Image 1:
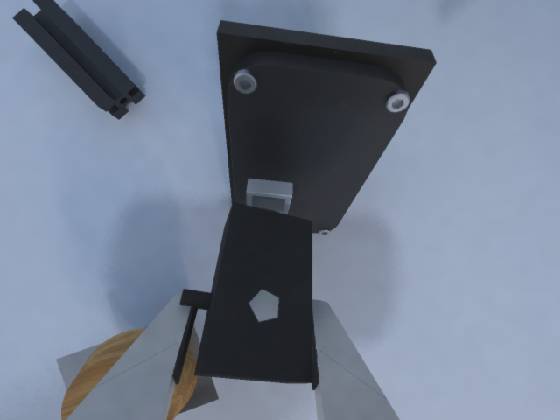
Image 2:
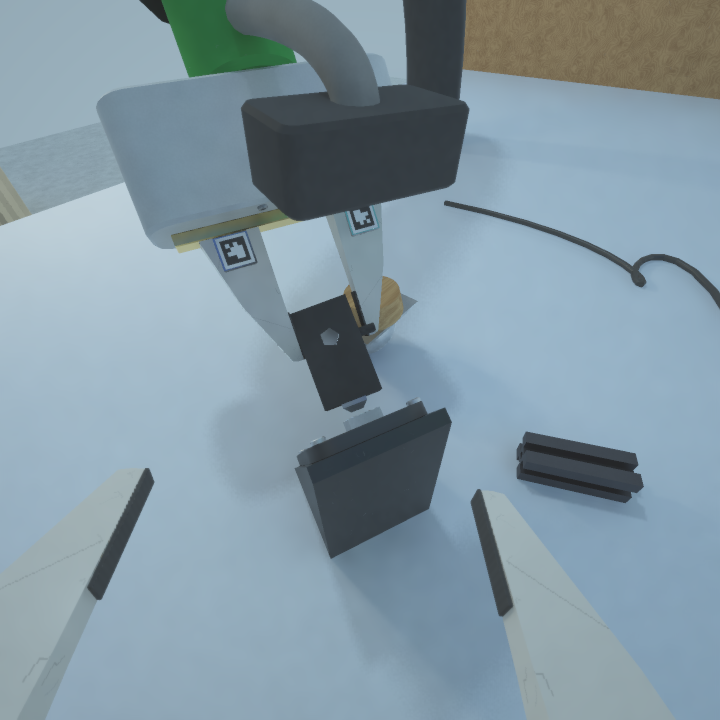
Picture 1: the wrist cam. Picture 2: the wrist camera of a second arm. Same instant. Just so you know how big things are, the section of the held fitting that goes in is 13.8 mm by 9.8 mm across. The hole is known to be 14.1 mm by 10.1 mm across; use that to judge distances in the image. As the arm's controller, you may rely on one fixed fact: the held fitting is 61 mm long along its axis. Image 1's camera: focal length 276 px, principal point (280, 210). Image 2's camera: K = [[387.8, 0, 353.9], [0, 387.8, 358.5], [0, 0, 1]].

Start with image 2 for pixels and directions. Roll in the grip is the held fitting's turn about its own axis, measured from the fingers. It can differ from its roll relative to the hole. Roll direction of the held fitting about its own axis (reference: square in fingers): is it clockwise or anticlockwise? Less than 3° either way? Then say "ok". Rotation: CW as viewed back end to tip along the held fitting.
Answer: clockwise
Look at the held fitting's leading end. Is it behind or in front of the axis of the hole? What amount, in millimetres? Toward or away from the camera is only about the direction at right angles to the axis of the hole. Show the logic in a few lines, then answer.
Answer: Image 2: tip at (357, 410), hole at (360, 414)
Image 1: tip at (267, 212), hole at (268, 203)
Let g be the gap along the axis, d the offset away from image 2's camera, and s the offset to the right in image 2
s ≈ -0.8 mm
In image 2 it looks 2.7 mm out along the axis: 1.0 g - 0.05 d = 2.7
In image 1 it looks 3.7 mm out along the axis: 0.85 g + 0.51 d - 0.14 s = 3.7
Solving: g = 2.8 mm, d = 2.3 mm
Answer: behind, 2.3 mm
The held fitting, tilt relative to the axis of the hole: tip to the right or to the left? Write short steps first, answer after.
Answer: Tip at (357, 410)
50 mm back along its center line: (325, 326)
If it were straight, that would be at (323, 328)
The difference has a component of 2.6 px to the right
At about 1.76 px/mm, that's 2.6 / 1.76 = 1.5 mm
Its back end leans asin(1.5 / 50) = 2° that way, so its tip points to the left
Answer: left
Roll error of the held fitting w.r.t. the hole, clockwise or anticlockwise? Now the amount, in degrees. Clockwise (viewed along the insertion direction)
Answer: clockwise, 13°
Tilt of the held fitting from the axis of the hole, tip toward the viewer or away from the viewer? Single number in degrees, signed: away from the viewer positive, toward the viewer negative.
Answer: 3
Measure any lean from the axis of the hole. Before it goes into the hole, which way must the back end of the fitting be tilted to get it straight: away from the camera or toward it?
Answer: The back end must be tilted 3° away from the camera.
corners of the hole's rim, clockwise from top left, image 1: (251, 195), (286, 198), (283, 211), (251, 208)
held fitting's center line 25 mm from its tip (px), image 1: (262, 267)
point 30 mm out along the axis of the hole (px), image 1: (262, 272)
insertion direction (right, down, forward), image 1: [0.05, -0.86, 0.51]
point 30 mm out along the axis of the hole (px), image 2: (339, 363)
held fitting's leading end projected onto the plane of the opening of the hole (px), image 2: (359, 415)
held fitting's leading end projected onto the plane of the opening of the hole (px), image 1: (268, 206)
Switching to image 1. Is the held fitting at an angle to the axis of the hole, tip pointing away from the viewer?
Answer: yes
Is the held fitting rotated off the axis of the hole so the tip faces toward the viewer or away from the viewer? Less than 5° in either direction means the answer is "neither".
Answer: neither
